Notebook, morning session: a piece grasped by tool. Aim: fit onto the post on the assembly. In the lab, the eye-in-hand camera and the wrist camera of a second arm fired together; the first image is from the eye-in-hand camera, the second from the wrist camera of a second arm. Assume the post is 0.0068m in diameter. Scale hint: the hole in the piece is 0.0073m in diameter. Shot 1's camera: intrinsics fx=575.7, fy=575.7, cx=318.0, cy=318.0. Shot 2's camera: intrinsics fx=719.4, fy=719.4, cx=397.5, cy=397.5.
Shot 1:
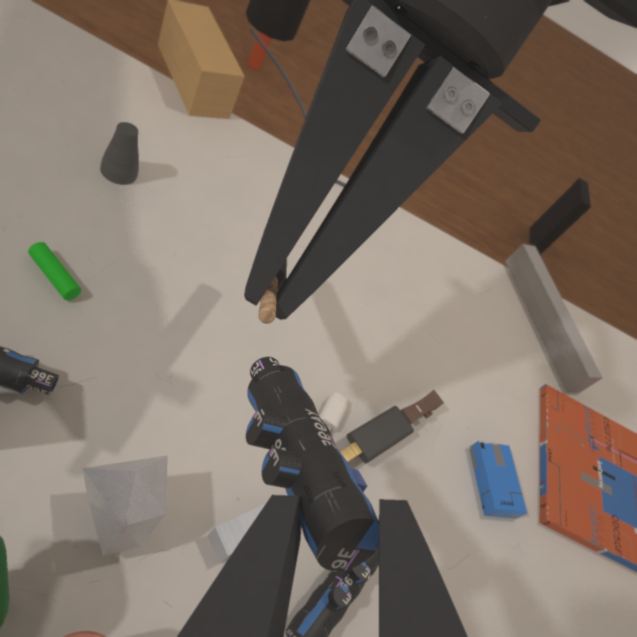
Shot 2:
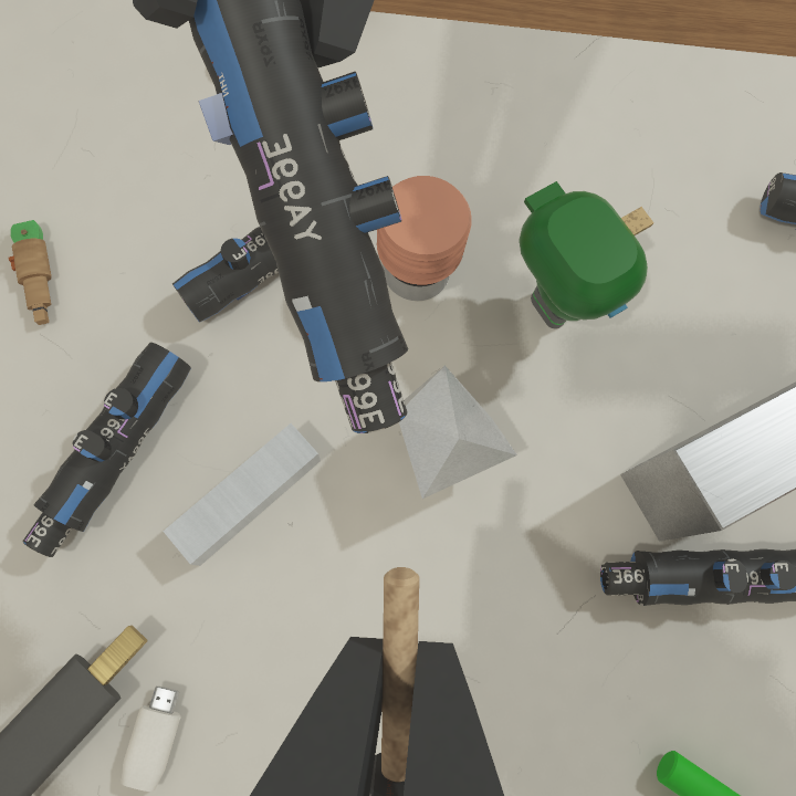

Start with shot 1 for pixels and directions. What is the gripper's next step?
Tilt the piece's back end 18 deg left and 5 deg closer to the camera, pivoting on its leading end. Move the piece 1 mm left and 9 mm closer to the camera. Then slide it straight on.
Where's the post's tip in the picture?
[266, 316]
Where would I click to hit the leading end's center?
[265, 369]
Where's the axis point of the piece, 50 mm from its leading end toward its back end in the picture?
[310, 462]
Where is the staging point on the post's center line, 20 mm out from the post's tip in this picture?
[264, 337]
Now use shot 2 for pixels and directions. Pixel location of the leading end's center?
[380, 421]
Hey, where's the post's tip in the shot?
[401, 573]
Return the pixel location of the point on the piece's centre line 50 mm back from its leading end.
[293, 159]
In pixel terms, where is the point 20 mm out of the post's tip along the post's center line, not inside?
[403, 473]
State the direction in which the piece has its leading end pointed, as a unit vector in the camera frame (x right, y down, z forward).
[0.30, 0.92, 0.26]
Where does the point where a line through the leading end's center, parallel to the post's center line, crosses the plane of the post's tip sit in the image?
[378, 553]
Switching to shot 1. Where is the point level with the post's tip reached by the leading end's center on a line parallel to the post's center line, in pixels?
[268, 338]
